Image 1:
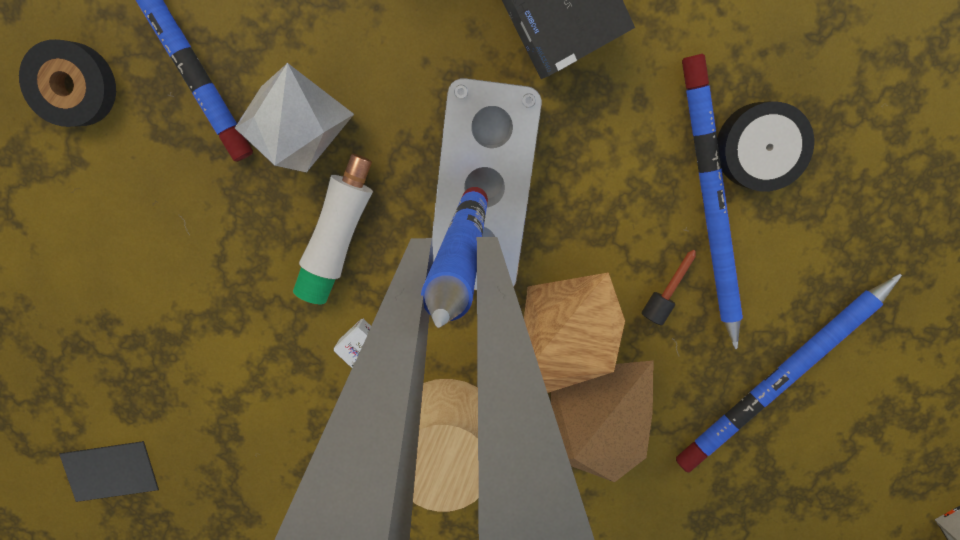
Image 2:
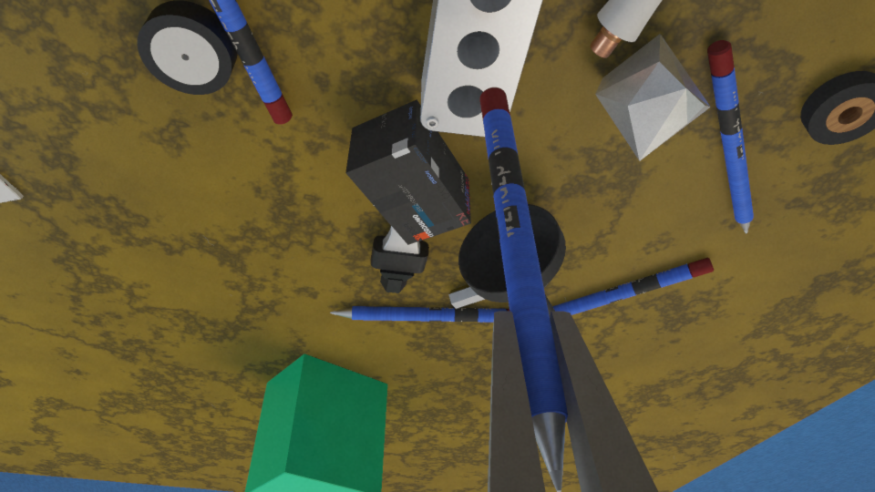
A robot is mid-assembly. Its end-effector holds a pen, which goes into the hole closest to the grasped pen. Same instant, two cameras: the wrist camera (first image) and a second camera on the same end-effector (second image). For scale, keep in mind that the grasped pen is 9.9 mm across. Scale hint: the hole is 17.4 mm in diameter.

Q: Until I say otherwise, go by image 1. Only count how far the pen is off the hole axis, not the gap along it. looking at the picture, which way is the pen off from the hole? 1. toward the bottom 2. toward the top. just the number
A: 1
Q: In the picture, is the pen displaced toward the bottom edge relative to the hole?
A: Yes
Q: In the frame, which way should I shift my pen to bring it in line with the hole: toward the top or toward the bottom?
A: top
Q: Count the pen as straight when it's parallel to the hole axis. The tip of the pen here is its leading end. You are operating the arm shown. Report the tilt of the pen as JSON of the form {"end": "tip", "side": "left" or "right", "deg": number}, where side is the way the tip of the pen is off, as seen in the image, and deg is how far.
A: {"end": "tip", "side": "right", "deg": 2}
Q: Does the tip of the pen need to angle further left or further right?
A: Further left
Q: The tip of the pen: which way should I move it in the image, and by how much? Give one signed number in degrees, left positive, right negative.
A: 2°
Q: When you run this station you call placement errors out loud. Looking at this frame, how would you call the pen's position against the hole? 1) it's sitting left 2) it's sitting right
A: 1
